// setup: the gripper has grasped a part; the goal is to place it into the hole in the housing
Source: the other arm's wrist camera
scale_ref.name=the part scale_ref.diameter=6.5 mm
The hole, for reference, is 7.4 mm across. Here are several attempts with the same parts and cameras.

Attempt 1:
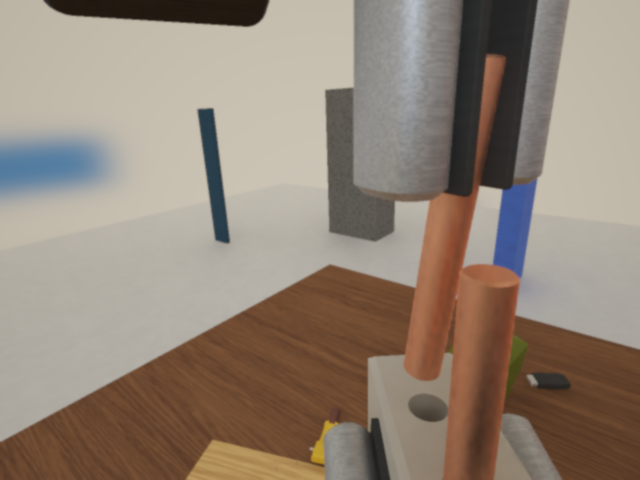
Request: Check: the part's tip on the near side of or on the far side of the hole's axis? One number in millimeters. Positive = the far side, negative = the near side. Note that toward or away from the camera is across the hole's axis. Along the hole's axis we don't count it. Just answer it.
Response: -1
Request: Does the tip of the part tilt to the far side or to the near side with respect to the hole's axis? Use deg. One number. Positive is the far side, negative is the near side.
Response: 4.7
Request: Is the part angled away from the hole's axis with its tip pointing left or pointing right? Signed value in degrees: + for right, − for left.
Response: -5.8
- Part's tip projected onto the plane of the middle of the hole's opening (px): (419,409)
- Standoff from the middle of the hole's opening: 9 mm

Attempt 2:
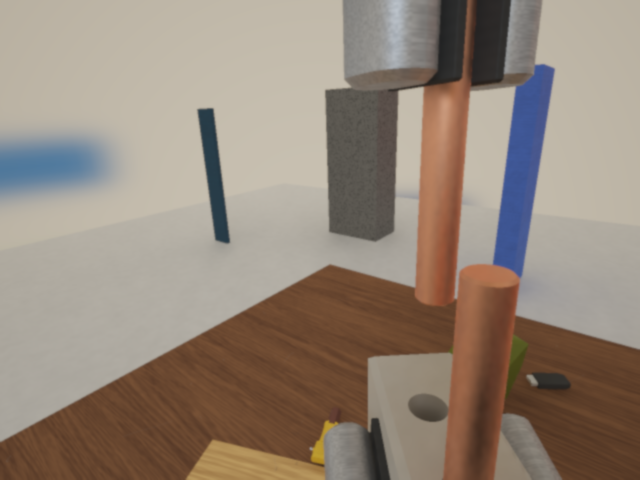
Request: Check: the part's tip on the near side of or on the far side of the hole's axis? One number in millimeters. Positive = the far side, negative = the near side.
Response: 0
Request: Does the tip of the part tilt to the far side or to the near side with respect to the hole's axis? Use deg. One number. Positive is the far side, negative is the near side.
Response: 0.0
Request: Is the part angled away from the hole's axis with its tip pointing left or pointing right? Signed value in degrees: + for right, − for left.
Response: 0.0
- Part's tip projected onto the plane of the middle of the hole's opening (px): (428,407)
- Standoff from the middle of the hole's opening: 23 mm

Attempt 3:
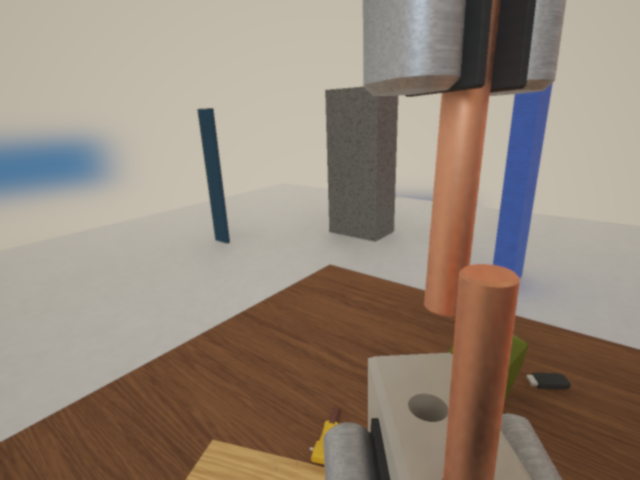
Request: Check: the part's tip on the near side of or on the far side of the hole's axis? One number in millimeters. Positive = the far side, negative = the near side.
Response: -1
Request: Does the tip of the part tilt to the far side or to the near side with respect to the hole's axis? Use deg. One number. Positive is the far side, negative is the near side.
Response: -2.0
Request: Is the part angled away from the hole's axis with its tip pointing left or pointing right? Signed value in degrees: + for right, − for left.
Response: -1.6
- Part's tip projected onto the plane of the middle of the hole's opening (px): (436,414)
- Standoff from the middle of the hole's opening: 22 mm

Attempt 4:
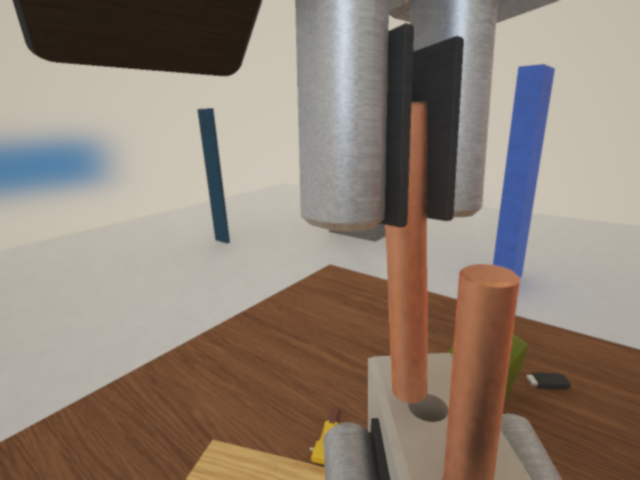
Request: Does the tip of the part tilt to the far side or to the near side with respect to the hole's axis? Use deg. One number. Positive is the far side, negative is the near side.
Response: 2.8
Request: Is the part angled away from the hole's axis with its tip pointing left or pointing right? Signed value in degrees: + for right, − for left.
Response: 2.7
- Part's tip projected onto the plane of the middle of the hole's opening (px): (409,406)
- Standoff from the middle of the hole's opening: 3 mm

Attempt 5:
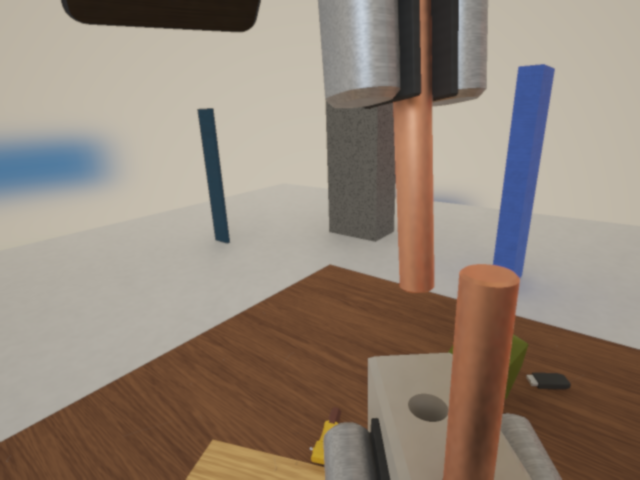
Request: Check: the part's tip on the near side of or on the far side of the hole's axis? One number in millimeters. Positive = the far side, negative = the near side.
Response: 7
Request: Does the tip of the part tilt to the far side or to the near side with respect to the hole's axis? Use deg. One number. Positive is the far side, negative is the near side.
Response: -3.3
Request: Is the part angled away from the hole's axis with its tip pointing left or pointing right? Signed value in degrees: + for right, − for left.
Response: 3.5
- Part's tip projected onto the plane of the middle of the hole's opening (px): (412,381)
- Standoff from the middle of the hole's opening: 21 mm

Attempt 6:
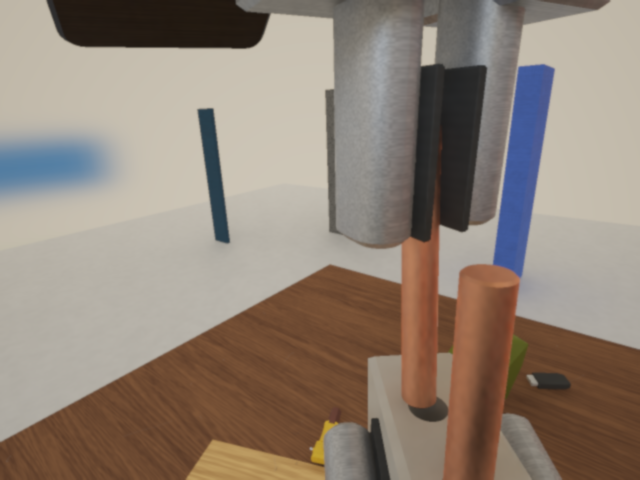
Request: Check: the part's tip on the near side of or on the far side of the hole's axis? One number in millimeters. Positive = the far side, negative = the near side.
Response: 1
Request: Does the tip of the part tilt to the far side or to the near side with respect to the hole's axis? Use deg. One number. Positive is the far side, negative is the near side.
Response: -4.4
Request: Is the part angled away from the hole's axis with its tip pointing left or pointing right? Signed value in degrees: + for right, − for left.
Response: 2.0
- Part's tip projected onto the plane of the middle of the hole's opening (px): (418,400)
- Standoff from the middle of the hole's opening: 0 mm

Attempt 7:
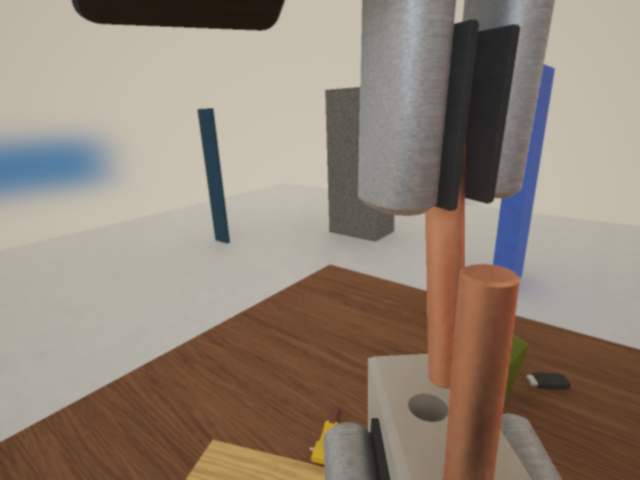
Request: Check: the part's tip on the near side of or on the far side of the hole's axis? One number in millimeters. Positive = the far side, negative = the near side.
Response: 2
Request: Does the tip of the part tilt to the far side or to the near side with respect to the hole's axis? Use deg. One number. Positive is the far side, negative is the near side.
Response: -5.2
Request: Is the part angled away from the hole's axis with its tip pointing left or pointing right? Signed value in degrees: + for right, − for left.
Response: 4.0
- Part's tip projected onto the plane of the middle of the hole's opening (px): (444,404)
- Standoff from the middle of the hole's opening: 6 mm

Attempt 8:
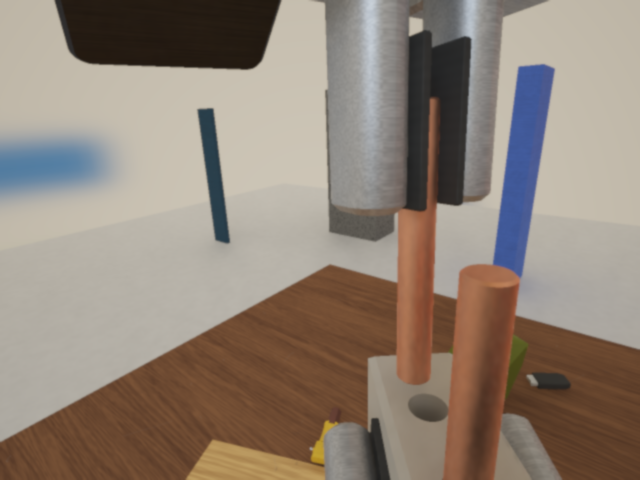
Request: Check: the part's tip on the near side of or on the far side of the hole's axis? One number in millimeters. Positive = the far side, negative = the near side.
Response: 3
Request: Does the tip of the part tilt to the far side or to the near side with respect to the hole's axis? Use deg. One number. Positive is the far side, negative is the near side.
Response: -2.8
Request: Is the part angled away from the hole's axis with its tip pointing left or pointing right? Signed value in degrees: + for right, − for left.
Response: 1.0
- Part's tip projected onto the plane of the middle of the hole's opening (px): (412,394)
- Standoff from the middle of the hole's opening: 4 mm
